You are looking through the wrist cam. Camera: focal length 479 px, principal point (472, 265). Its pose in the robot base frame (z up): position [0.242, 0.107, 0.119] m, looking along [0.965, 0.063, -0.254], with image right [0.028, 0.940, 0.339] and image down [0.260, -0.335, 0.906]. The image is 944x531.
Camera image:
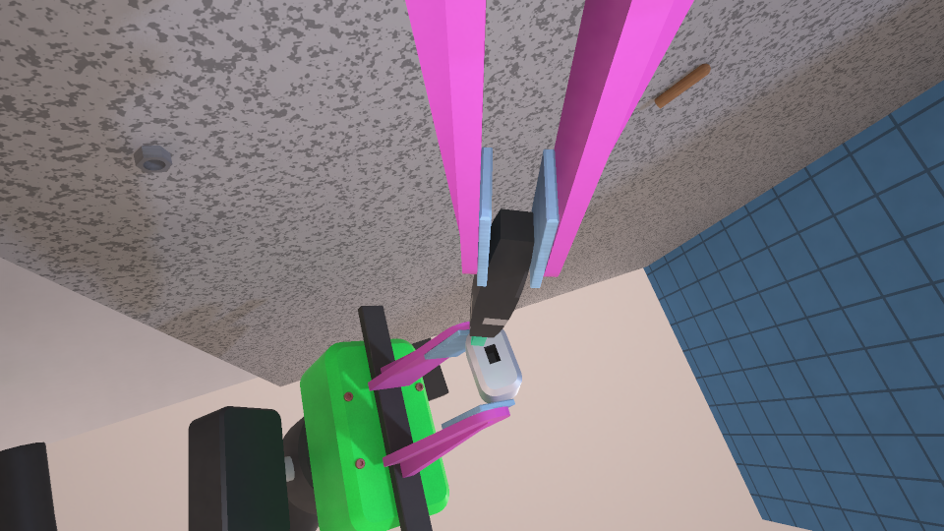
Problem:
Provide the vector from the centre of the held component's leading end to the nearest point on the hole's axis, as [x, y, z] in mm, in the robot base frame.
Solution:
[0.5, 6.5, 1.2]
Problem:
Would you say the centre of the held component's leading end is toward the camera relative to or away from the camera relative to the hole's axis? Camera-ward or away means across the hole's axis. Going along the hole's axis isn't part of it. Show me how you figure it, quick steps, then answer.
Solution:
Tip at (477, 337), hole at (492, 353)
Gap along the axis ≈ 22.2 mm
Pushed straight in, it lands at (476, 356)
Its miss has a component of 4.3 px toward the camera
Scale that way ≈ 2.39 px/mm
Offset = 4.3 / 2.39 = 1.8 mm
Answer: toward
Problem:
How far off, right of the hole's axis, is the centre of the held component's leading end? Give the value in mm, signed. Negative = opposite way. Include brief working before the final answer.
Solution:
Tip at (477, 337), hole at (492, 353)
Gap along the axis ≈ 22.2 mm
Pushed straight in, it lands at (476, 356)
Its miss has a component of 15.7 px left
Scale that way ≈ 2.48 px/mm
Offset = 15.7 / 2.48 = 6.3 mm
Answer: -6.3
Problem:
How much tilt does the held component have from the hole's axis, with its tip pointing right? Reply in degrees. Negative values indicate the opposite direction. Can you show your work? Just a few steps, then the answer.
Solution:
Tip at (477, 337)
50 mm back along its center line: (502, 266)
If it were straight, that would be at (480, 273)
The difference has a component of 21.4 px right
At about 3.68 px/mm, that's 21.4 / 3.68 = 5.8 mm
Its rear end leans asin(5.8 / 50) = 7° that way, so its tip points left
Answer: -7
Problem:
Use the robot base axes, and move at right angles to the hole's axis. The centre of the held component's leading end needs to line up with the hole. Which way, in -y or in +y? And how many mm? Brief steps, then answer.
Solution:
Move right ≈ 6.3 mm, along [0.01, 0.90, 0.43]
Move away from the camera ≈ 1.8 mm, along [0.24, 0.42, -0.88]
y: 6.3 × 0.9 + 1.8 × 0.42 = 6.4 mm
Answer: 6.4 mm +y
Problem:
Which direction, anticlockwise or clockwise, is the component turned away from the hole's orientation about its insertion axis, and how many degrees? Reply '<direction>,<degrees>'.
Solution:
clockwise,21
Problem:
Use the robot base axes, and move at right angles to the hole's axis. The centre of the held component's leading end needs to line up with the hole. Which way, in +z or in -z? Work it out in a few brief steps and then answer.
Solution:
Move right ≈ 6.3 mm, along [0.01, 0.90, 0.43]
Move away from the camera ≈ 1.8 mm, along [0.24, 0.42, -0.88]
z: 6.3 × 0.43 + 1.8 × -0.88 = 1.1 mm
Answer: +z
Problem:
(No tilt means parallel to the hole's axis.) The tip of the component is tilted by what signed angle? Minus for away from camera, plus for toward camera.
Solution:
+3°
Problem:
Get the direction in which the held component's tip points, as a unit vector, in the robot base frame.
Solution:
[0.95, -0.24, 0.21]
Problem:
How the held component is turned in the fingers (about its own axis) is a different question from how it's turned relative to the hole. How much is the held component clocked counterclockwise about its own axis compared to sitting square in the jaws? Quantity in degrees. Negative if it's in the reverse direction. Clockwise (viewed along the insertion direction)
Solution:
0
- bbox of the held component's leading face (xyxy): [471, 329, 482, 345]
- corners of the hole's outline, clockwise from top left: (483, 347), (494, 343), (501, 360), (489, 364)
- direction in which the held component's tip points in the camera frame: [-0.13, 0.52, 0.85]
